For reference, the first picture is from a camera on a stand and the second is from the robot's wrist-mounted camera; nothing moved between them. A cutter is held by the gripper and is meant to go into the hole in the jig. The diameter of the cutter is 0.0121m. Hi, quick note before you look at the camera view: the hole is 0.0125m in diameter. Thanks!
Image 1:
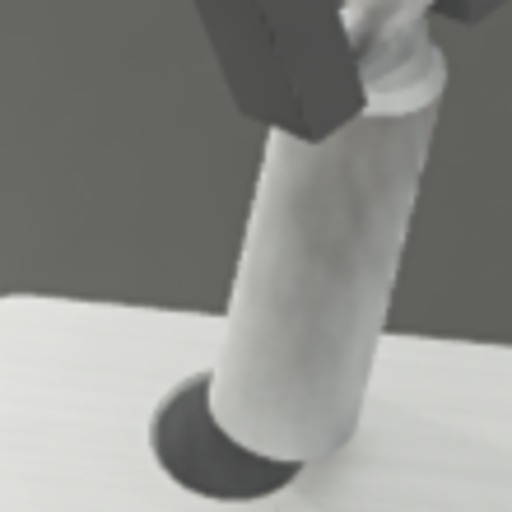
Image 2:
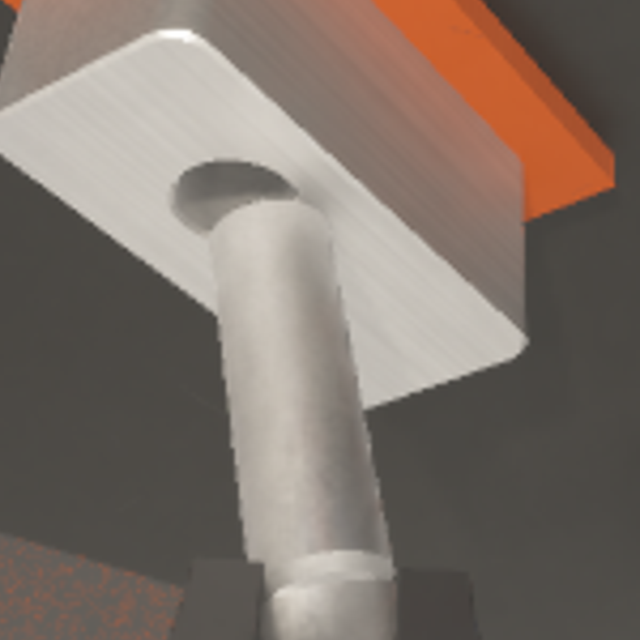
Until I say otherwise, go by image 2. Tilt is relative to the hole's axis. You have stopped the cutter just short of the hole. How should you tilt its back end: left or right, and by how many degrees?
Left, 12°
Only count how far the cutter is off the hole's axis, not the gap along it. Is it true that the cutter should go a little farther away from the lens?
No
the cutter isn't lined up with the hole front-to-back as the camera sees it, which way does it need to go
forward, toward the camera
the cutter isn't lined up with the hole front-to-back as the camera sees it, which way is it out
back, away from the camera
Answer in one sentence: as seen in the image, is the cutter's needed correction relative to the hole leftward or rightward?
Its needed correction is leftward.
